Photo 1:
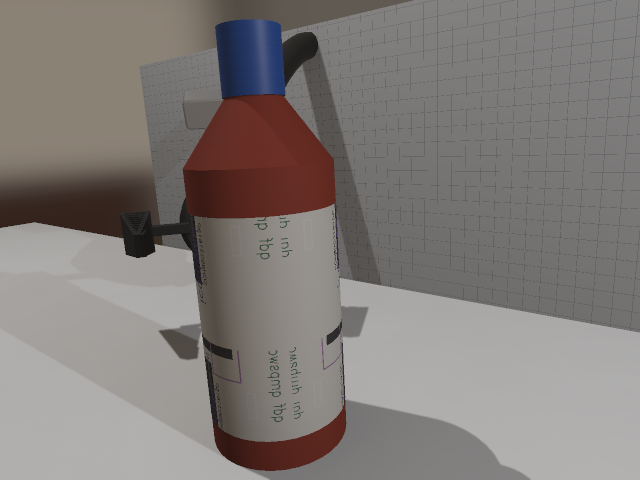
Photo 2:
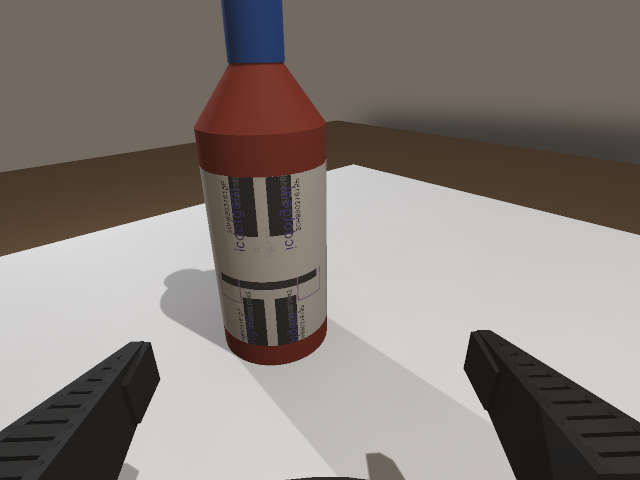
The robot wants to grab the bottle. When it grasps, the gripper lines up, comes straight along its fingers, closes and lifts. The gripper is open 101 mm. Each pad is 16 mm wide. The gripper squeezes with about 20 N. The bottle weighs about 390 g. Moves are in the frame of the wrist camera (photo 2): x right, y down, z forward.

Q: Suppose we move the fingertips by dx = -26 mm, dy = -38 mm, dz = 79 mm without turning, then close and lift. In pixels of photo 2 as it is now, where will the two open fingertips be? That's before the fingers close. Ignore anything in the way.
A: [170, 240] and [360, 236]

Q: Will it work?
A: No.
